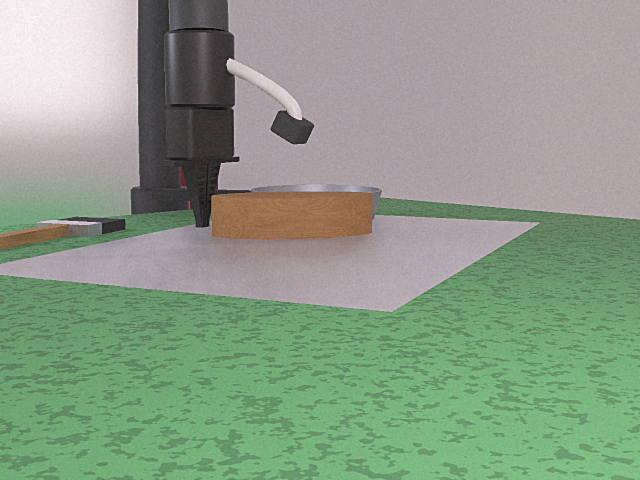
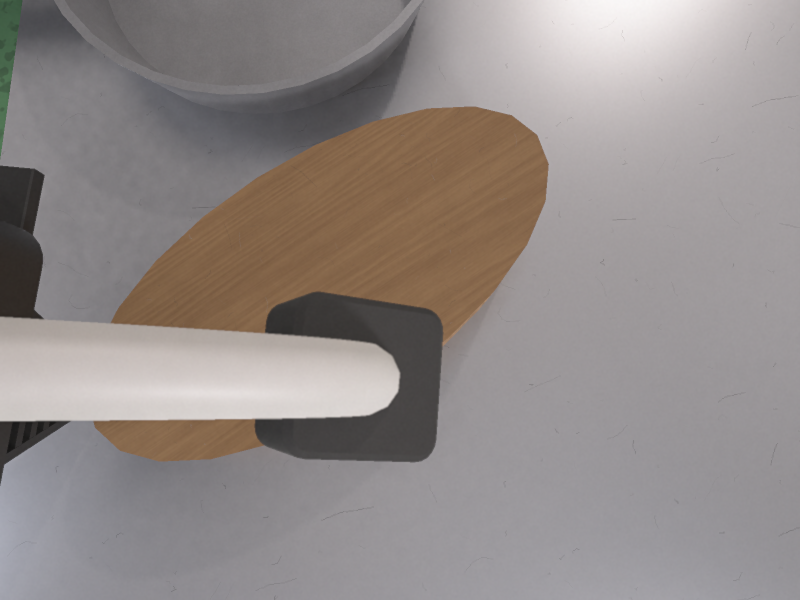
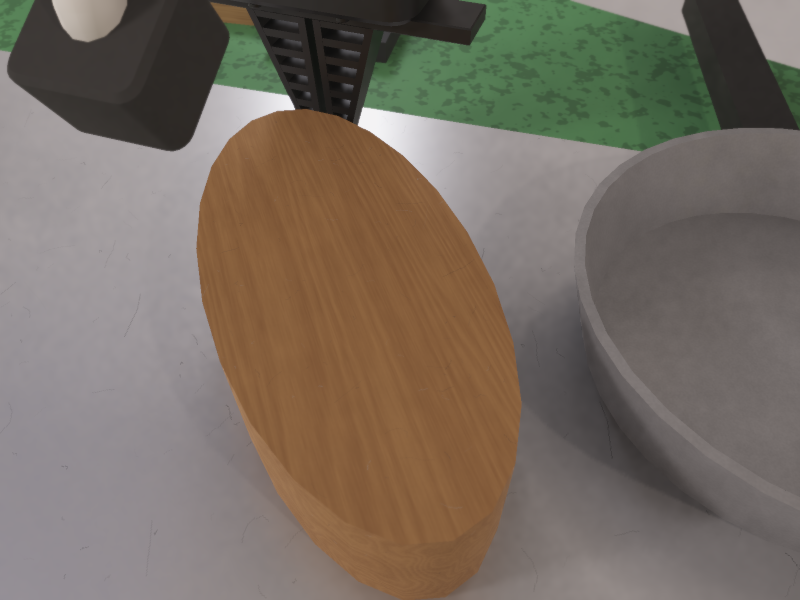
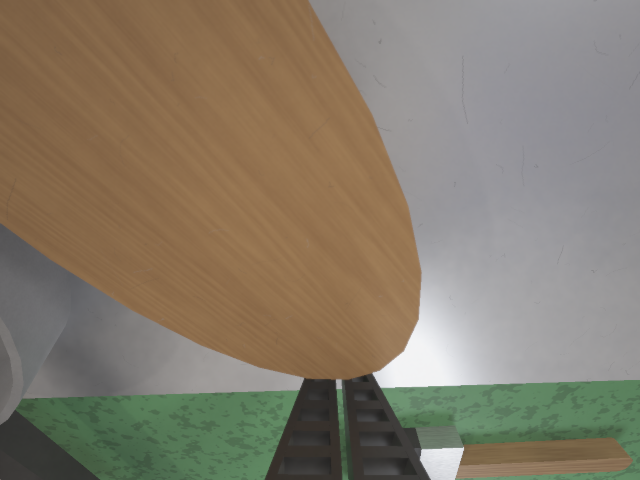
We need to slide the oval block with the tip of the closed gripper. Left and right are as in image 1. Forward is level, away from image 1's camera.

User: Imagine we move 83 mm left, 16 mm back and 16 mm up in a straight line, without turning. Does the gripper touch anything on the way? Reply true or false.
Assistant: false
